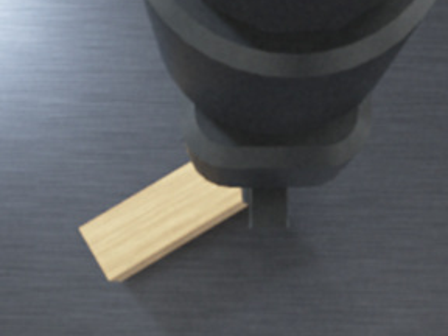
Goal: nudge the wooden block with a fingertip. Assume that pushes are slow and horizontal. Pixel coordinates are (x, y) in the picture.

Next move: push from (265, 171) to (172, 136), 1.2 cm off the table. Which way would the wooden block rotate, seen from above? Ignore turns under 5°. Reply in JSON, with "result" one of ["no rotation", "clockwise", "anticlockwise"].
{"result": "anticlockwise"}
